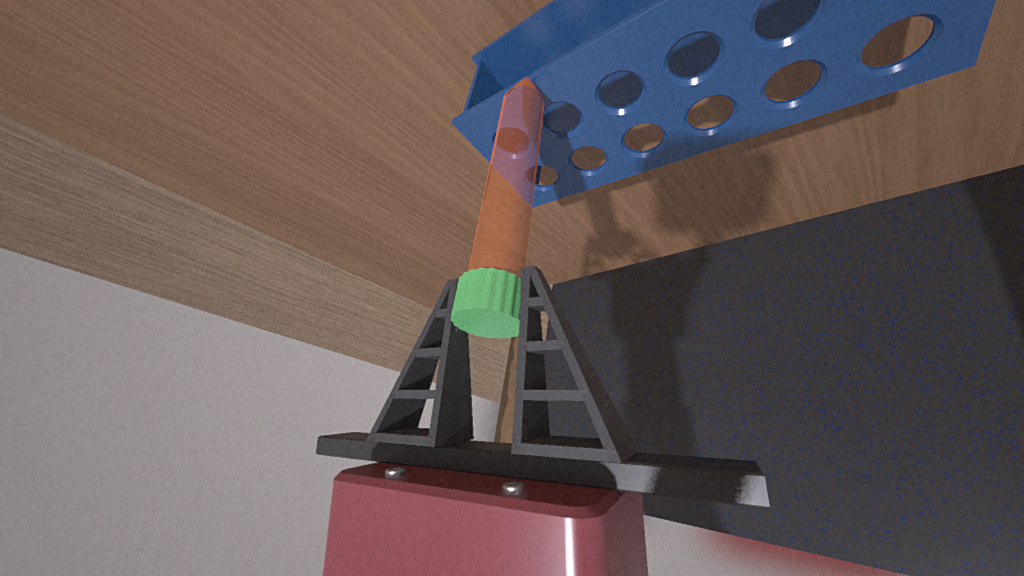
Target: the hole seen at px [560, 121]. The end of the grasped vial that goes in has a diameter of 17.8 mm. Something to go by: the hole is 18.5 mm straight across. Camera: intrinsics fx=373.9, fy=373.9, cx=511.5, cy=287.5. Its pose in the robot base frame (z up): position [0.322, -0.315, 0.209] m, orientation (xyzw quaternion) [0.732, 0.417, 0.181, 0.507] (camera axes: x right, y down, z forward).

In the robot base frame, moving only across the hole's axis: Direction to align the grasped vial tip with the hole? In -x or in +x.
+x
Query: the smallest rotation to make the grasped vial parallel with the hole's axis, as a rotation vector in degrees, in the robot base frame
[4, 1, 0]
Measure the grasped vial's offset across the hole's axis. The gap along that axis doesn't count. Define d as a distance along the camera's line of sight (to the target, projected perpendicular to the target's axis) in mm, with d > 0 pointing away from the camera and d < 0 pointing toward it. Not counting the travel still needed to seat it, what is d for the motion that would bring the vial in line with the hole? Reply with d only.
17.4
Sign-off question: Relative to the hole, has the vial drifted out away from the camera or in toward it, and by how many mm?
In toward the camera, 17.4 mm
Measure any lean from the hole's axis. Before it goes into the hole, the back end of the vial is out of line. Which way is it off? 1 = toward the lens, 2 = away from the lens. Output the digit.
1
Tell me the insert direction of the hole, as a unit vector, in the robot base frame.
[0.00, 0.00, -1.00]
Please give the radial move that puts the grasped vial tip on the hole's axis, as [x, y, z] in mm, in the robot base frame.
[25.3, 2.7, 0.0]
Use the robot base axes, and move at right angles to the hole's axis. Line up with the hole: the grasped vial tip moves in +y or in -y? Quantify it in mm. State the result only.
+y, 2.7 mm
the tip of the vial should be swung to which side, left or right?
right
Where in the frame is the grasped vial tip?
(527, 82)
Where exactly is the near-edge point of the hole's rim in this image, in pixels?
(564, 105)
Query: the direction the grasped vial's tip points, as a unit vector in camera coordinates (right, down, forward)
[0.12, -0.87, 0.47]
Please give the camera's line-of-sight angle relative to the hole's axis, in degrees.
40 deg
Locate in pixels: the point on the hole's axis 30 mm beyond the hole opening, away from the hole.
(554, 167)
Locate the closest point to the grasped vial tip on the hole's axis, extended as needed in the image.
(560, 121)
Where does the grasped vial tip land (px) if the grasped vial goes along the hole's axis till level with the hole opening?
(527, 82)
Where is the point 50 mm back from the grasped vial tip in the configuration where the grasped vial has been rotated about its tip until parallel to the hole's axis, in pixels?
(509, 167)
